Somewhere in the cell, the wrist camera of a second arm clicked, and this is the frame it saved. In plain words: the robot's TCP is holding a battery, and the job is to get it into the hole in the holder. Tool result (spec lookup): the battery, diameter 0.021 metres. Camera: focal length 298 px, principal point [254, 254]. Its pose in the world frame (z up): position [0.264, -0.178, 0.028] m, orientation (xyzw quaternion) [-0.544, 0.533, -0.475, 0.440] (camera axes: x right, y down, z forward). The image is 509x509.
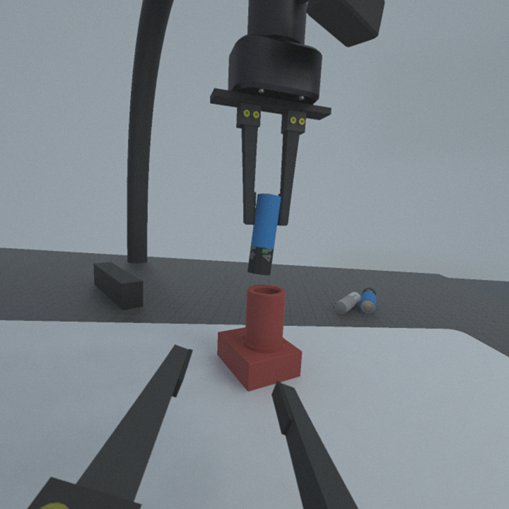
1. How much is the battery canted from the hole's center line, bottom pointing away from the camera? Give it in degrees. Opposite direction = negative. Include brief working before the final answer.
If it were straight, the battery would be seen about 77° from end-on
It's seen about 84° from end-on
Its top leans 84 - 77 = 7° further from the camera, so its bottom points nearer to the camera
Answer: -7
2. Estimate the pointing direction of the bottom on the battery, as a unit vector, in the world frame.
[-0.11, 0.09, -0.99]
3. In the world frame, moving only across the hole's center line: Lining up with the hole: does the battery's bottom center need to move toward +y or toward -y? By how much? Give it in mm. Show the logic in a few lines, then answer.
Move to the right ≈ 7.4 mm, along [-0.06, -1.00, 0.00]
Move further from the camera ≈ -16.6 mm, along [1.00, -0.06, 0.00]
y: 7.4 × -1.0 + -16.6 × -0.06 = -6.4 mm
Answer: 6.4 mm -y
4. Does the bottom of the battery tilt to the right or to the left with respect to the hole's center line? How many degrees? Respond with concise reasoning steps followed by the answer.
Bottom at [258, 273]
50 mm back along its center line: [266, 218]
If it were straight, that would be at [261, 217]
The difference has a component of 4.5 px to the right
At about 1.13 px/mm, that's 4.5 / 1.13 = 4.0 mm
Its top leans asin(4.0 / 50) = 5° that way, so its bottom points to the left
Answer: 5 degrees left
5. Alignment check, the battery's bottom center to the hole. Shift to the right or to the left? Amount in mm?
7.4 mm right
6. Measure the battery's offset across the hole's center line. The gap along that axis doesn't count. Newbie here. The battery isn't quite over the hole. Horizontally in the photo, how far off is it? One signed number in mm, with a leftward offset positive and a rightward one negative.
+7.4 mm
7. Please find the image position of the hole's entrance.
[266, 289]
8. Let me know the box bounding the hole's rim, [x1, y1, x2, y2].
[253, 286, 279, 293]
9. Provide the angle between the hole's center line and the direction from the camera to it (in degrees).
74
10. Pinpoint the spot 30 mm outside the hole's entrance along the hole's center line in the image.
[268, 254]
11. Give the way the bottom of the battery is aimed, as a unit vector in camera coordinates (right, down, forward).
[-0.13, 0.99, 0.05]
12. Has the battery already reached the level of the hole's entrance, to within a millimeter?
No
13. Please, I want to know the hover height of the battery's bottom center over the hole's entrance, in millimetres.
9.8
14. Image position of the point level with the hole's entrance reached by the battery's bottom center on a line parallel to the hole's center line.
[258, 284]
